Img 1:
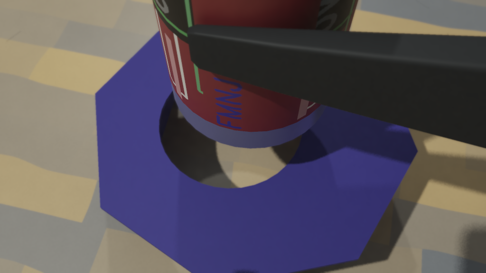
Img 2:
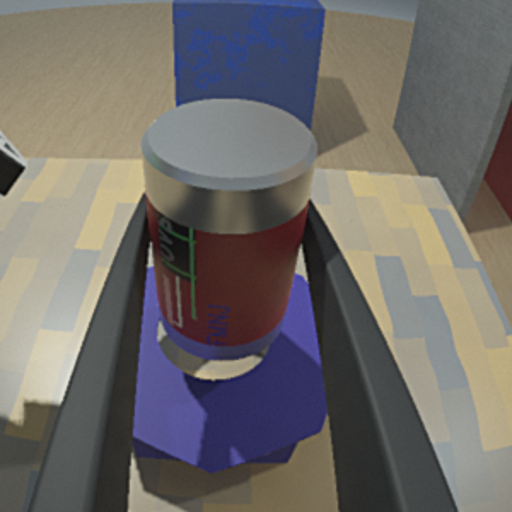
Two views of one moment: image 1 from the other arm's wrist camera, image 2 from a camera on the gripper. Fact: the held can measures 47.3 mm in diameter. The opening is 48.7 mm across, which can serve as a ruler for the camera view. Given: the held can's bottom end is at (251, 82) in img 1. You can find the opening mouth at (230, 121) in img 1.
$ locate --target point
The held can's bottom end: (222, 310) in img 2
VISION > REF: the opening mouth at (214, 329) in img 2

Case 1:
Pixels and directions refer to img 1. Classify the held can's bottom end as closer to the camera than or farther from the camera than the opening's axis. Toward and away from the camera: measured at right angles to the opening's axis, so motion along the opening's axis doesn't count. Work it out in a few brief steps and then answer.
Img 1: leading end at (251, 82), opening at (230, 121)
Img 2: leading end at (222, 310), opening at (214, 329)
Let g be the gap along the axis, d the offset away from img 1's camera, and s the offset to the right in img 1
s ≈ 6.6 mm
In img 1 it looks 11.7 mm out along the axis: 0.51 g + 0.86 d - 0.03 s = 11.7
In img 2 it looks 2.7 mm across the axis (right is positive): 0.98 d + 0.19 s = 2.7
Solving: g = 20.8 mm, d = 1.5 mm
Answer: Farther
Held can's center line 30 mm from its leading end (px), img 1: (254, 11)
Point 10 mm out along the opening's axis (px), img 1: (230, 105)
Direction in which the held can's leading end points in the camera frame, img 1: [-0.01, 0.49, 0.87]
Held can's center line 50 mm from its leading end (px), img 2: (226, 206)
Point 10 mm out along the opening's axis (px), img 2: (215, 315)
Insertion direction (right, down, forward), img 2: [0.00, 0.76, 0.65]
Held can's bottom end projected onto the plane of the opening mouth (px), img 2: (220, 341)
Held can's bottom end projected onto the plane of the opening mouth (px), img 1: (250, 118)
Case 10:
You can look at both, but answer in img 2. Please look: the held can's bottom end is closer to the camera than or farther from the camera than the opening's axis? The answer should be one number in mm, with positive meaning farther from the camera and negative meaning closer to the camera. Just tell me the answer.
-6.2
